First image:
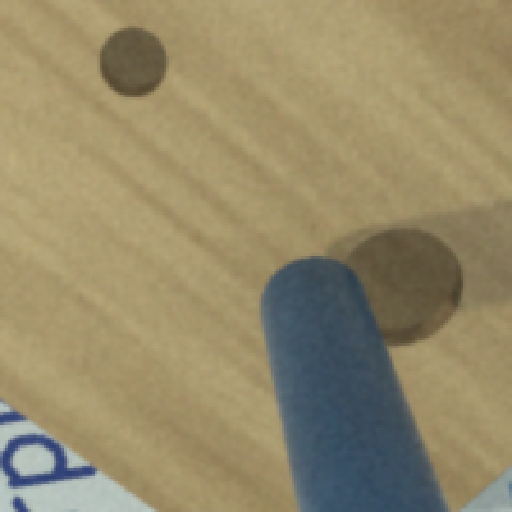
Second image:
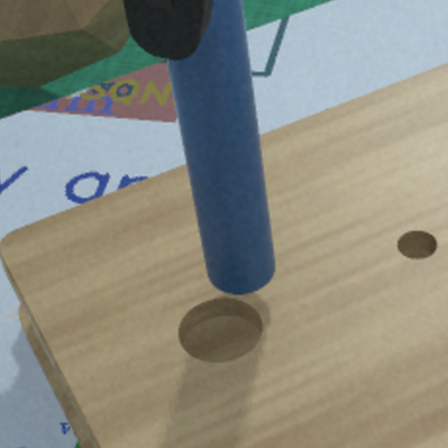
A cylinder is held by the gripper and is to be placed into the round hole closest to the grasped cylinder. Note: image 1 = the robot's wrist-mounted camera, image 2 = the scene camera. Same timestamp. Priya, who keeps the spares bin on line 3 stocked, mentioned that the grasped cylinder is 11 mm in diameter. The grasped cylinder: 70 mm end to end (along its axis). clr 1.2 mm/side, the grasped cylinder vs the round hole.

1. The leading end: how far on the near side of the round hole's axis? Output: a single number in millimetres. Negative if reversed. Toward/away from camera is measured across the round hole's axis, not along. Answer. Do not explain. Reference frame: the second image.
-8

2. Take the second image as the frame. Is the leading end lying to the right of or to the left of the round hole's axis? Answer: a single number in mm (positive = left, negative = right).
-5

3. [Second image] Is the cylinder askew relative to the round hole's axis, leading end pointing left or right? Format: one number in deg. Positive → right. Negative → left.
1

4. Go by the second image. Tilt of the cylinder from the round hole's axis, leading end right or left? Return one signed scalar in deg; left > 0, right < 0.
-1

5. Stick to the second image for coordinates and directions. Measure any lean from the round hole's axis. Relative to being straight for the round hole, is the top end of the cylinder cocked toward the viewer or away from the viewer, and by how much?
Toward the viewer, 3°

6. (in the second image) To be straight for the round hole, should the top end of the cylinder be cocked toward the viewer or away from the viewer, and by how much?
Away from the viewer, 3°
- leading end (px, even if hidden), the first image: [311, 302]
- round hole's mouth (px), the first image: [398, 288]
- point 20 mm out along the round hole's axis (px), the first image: [422, 372]
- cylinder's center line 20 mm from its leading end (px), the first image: [335, 387]
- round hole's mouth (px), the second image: [220, 329]
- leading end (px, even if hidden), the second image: [242, 272]
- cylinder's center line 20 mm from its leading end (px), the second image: [228, 187]
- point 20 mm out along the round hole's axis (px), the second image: [206, 241]
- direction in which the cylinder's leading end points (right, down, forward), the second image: [0.05, 0.65, 0.76]
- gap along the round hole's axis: 4 mm
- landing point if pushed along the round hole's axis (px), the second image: [244, 287]
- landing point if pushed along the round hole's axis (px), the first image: [309, 289]
